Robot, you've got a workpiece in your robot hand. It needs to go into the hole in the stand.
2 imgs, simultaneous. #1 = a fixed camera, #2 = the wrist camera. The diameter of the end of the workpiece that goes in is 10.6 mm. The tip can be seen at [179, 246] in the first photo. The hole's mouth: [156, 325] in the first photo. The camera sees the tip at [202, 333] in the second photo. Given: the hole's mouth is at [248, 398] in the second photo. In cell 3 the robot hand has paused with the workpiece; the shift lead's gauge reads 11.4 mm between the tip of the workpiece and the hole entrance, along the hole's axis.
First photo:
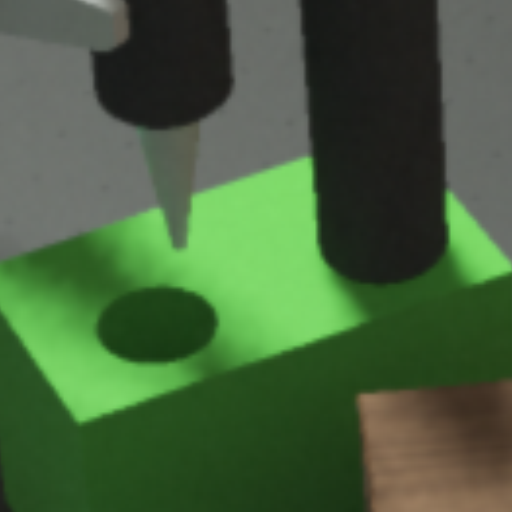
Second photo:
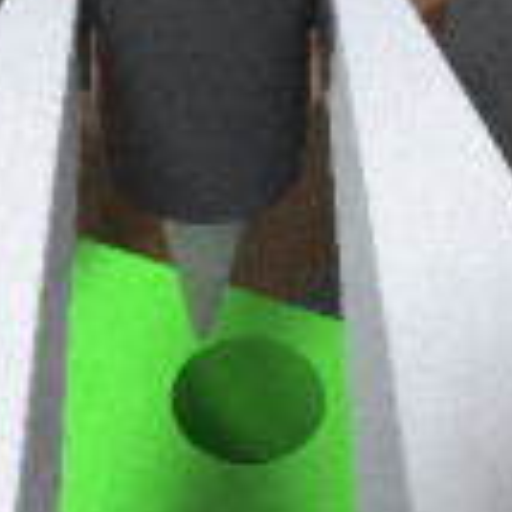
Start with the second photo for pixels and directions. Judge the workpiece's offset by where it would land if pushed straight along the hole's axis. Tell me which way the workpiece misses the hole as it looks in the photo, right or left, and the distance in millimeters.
Left, 5.1 millimeters
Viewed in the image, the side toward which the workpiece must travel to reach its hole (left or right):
Right
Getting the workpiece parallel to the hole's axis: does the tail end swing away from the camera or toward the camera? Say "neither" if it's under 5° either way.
neither
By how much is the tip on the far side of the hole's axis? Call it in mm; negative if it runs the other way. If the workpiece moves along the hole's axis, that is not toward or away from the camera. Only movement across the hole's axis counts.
0.9
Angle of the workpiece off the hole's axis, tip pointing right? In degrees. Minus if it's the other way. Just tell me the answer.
-1
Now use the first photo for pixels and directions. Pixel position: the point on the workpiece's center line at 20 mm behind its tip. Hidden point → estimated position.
[168, 132]
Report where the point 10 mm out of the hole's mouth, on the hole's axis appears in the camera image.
[151, 269]
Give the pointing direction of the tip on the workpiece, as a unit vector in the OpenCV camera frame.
[0.07, 0.72, 0.69]
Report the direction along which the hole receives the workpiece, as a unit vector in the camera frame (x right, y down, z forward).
[0.08, 0.73, 0.68]
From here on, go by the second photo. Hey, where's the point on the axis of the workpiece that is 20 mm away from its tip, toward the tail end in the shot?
[203, 208]
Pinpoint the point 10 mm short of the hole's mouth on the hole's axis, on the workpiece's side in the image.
[249, 347]
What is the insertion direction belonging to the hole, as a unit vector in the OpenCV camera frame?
[0.02, 0.78, 0.62]
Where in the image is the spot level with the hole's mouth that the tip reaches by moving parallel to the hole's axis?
[203, 391]
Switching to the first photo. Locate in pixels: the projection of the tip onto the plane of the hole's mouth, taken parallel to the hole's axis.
[186, 309]
